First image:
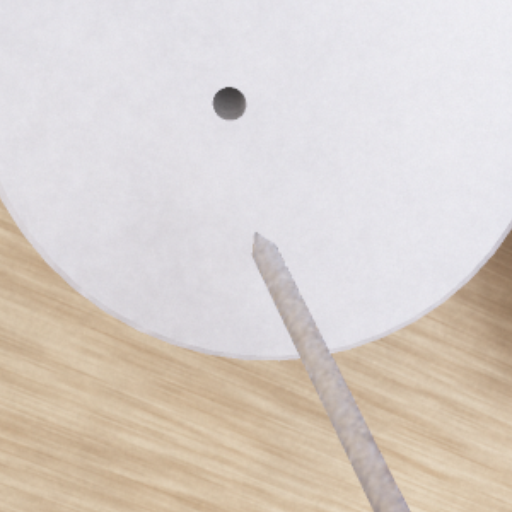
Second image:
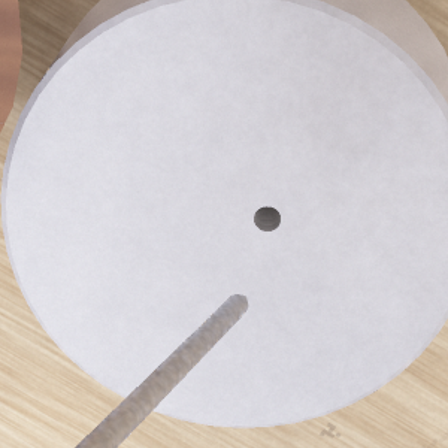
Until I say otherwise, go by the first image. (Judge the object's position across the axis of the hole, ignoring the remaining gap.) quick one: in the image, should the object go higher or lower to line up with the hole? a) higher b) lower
a
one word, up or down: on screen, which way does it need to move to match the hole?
up
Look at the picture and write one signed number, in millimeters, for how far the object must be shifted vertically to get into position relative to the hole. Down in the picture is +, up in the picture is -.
-4.4 mm
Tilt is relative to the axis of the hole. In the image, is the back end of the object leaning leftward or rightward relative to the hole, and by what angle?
Rightward, 9°
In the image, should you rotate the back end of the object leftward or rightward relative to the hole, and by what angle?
Leftward, 9°
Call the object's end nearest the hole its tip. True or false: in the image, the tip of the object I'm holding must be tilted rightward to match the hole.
True
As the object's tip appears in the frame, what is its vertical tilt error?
Tip tilted up
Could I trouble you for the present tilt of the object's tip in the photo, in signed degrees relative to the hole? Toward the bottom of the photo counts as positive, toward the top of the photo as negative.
-11°
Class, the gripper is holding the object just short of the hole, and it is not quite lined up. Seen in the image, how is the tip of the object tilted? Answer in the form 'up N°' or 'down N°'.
up 11°
